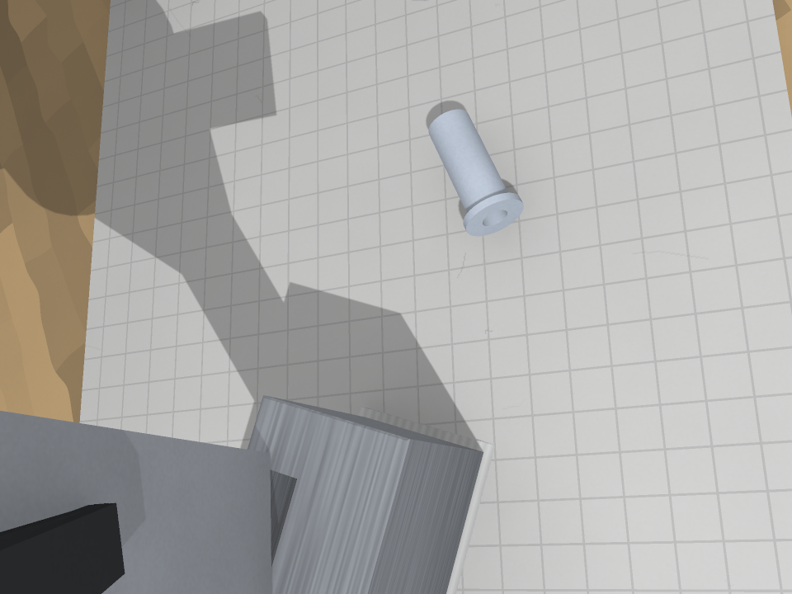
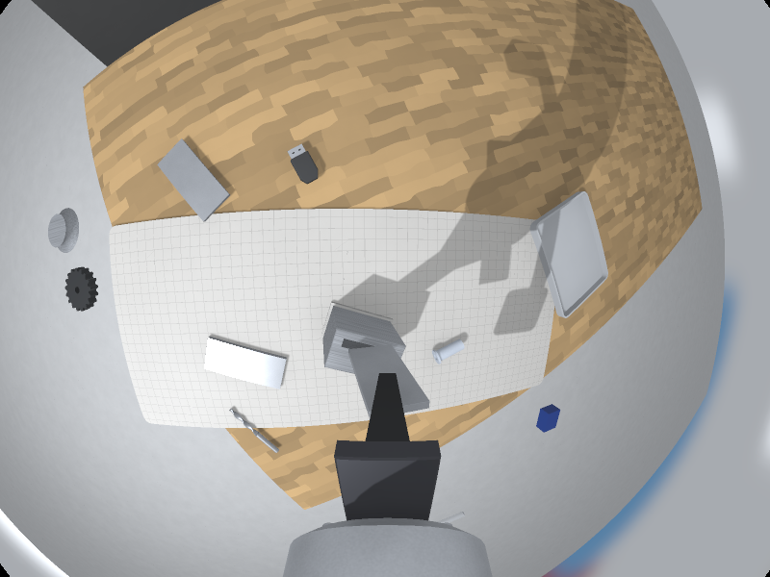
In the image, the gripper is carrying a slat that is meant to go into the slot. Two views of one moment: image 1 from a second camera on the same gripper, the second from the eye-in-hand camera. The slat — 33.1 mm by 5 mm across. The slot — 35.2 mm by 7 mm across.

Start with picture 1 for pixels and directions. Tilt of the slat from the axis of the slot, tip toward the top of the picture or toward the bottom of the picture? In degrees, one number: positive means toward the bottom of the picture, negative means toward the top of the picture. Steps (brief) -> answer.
Tip at (260, 539)
30 mm back along its center line: (166, 541)
If it were straight, that would be at (169, 547)
The difference has a component of 7.1 px toward the top of the picture
At about 6.28 px/mm, that's 7.1 / 6.28 = 1.1 mm
Its rear end leans asin(1.1 / 30) = 2° that way, so its tip points toward the bottom of the picture
Answer: 2

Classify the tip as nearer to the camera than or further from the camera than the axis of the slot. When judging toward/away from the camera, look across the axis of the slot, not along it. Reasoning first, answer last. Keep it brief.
Picture 1: tip at (260, 539), slot at (256, 561)
Picture 2: tip at (370, 349), slot at (364, 348)
Let g be the gap along the axis, d the offset away from picture 1's camera, and s the offset downward in picture 1
s ≈ -4.1 mm
In picture 1 it looks -1.1 mm out along the axis: 0.5 g + 0.87 d + 0.02 s = -1.1
In picture 2 it looks 2.5 mm out along the axis: 0.46 g - 0.87 d - 0.18 s = 2.5
Solving: g = 0.8 mm, d = -1.6 mm
Answer: Nearer

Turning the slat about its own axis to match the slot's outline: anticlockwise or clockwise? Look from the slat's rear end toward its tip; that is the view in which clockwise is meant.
Clockwise

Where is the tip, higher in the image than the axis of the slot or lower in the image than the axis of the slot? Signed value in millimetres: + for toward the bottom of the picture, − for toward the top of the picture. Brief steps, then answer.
Tip at (260, 539), slot at (256, 561)
Gap along the axis ≈ 0.8 mm
Pushed straight in, it lands at (262, 539)
Its miss has a component of 21.4 px toward the top of the picture
Scale that way ≈ 5.27 px/mm
Offset = 21.4 / 5.27 = 4.1 mm
Answer: -4.1
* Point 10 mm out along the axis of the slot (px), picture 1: (229, 565)
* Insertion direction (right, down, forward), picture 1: [0.35, 0.21, 0.91]
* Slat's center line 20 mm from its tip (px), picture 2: (376, 361)
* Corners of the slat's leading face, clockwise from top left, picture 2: (348, 349), (391, 344), (391, 350), (348, 355)
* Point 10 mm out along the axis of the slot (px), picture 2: (366, 354)
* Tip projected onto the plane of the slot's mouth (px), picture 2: (370, 349)

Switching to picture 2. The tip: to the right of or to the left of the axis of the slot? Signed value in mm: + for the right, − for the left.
3.6

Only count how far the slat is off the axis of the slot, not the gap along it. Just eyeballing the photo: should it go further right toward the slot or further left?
It should go further left.
